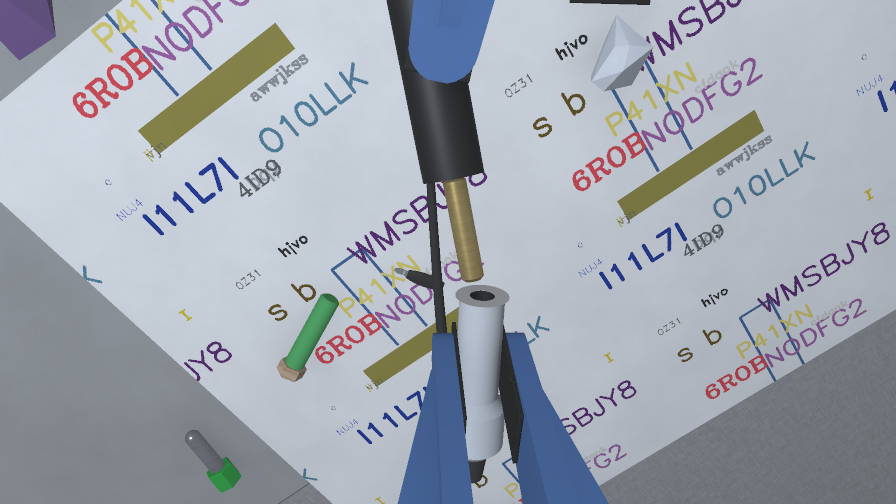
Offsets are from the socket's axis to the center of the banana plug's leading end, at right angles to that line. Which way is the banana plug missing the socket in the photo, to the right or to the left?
It's missing it to the left.
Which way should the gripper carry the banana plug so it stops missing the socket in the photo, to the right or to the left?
It should carry it to the right.
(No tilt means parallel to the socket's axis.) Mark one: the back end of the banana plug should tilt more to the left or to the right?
right
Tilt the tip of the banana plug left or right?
Left
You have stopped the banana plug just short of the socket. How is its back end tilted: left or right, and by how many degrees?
Left, 13.6°
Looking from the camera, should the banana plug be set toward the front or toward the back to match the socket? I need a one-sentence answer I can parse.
It should be set toward the front.
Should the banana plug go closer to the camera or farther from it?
Closer
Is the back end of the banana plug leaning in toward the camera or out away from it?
away
